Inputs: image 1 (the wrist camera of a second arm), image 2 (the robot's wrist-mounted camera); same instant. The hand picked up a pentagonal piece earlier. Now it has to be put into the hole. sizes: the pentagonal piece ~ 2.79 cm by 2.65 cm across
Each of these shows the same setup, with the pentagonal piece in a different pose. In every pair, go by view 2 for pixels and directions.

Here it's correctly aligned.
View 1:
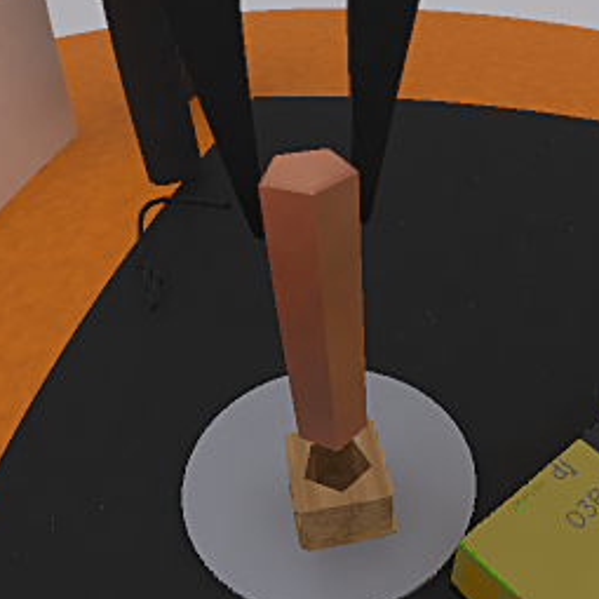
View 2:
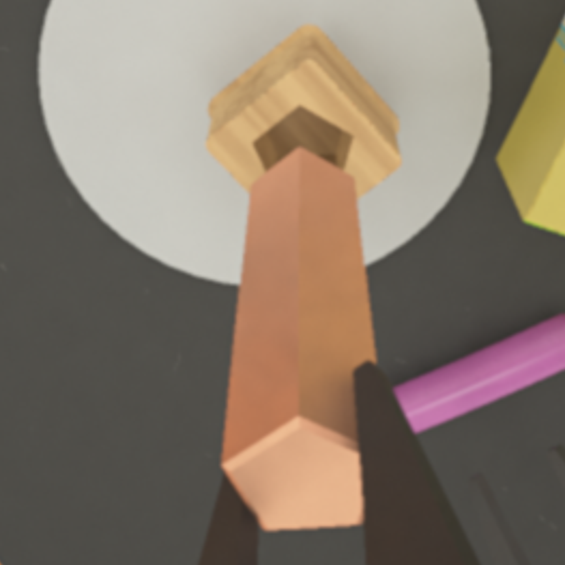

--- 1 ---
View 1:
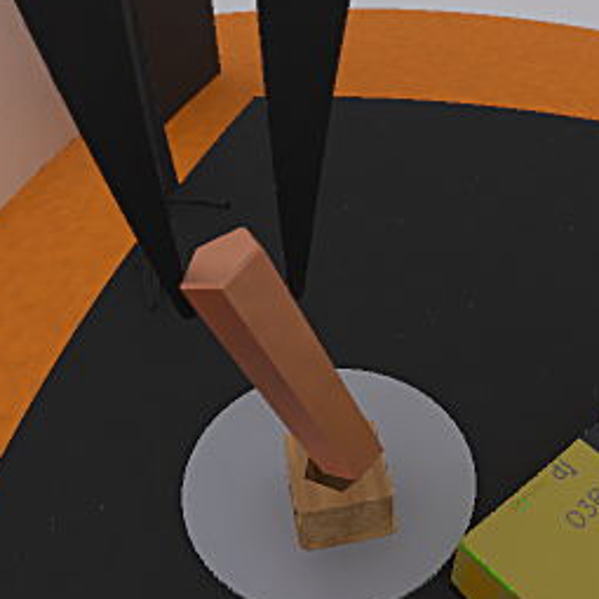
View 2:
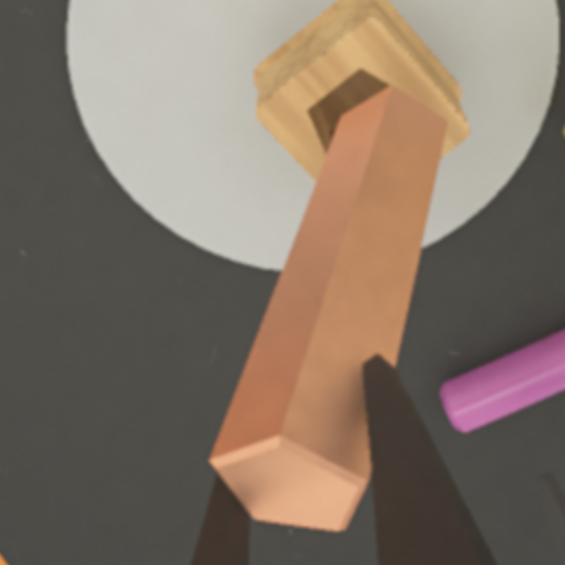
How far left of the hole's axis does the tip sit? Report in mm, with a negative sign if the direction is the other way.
-8.0
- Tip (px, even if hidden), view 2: (396, 130)
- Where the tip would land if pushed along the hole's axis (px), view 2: (393, 117)

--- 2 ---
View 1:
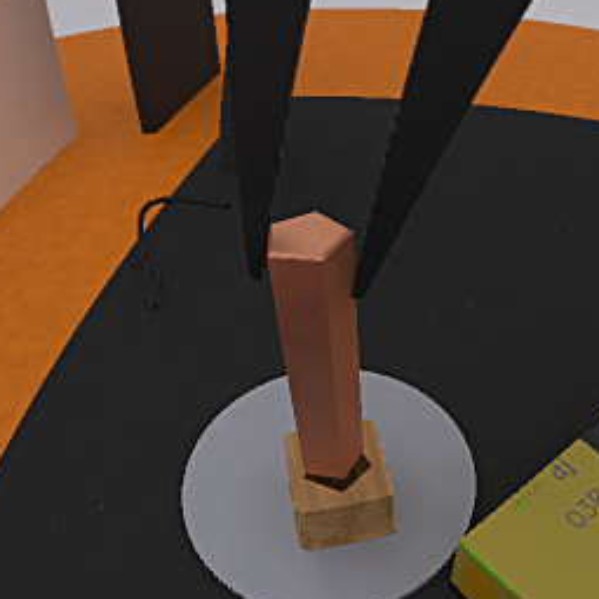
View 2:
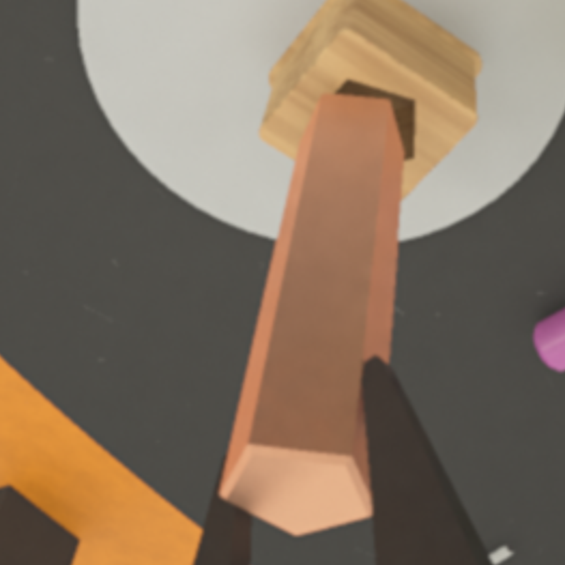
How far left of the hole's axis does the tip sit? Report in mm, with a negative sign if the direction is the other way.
3.3
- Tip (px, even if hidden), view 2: (353, 132)
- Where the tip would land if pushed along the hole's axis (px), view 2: (353, 127)

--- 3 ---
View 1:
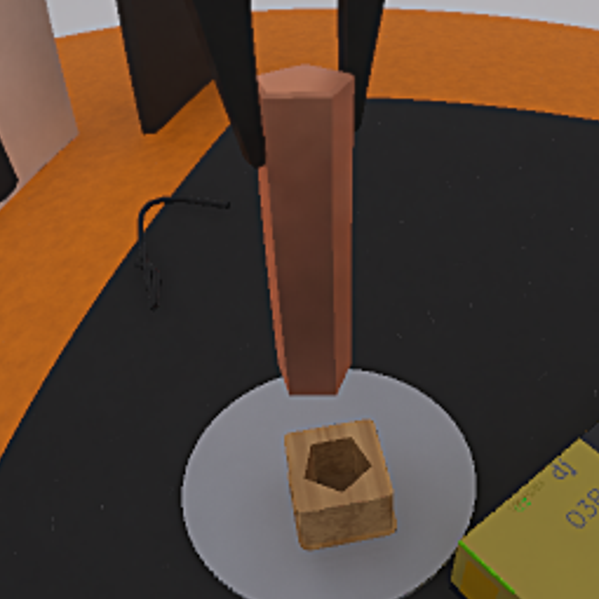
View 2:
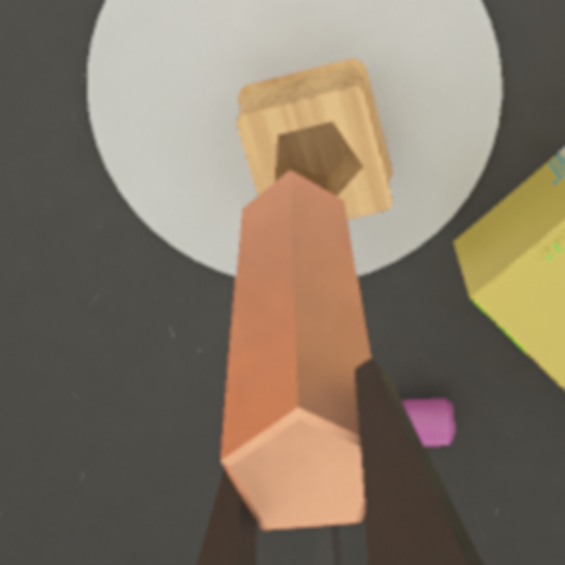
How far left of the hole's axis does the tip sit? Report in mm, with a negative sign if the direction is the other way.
5.3
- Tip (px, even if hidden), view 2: (294, 218)
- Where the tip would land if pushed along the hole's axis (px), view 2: (299, 154)
